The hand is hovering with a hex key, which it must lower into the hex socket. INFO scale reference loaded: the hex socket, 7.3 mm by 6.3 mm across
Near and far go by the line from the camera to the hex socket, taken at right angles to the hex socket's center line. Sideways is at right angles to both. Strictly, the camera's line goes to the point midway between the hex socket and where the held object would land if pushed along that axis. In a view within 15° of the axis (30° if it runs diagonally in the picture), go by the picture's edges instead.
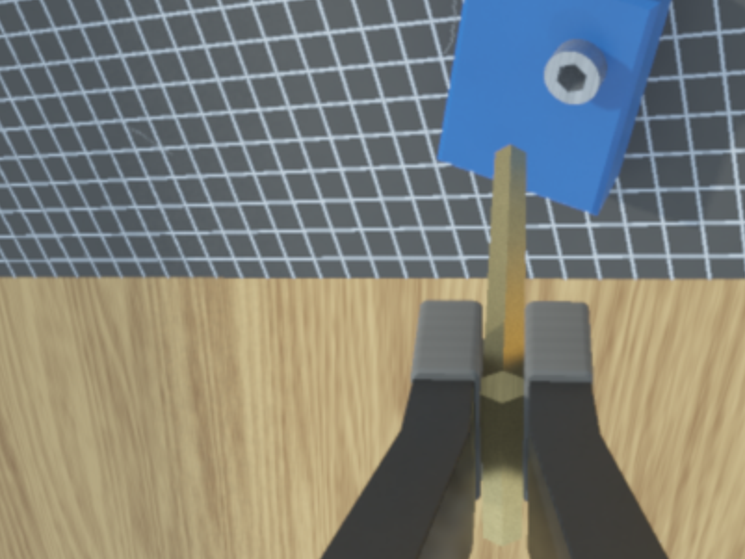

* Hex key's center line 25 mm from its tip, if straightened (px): (465, 227)
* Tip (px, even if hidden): (510, 159)
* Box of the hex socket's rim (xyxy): [556, 63, 586, 92]
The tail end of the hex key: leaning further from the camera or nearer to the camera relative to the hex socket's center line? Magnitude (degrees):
Nearer, 10.7°
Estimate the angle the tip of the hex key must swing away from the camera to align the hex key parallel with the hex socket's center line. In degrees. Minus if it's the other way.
-10.7
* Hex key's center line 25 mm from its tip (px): (508, 227)
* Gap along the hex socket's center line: 37.9 mm
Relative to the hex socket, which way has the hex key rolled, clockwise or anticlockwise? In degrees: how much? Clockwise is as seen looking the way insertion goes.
Anticlockwise, 11.2°
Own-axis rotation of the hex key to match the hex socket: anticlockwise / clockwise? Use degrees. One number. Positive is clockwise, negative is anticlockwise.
11.2
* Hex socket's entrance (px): (571, 78)
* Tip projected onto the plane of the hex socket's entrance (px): (567, 74)
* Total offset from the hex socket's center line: 1.2 mm
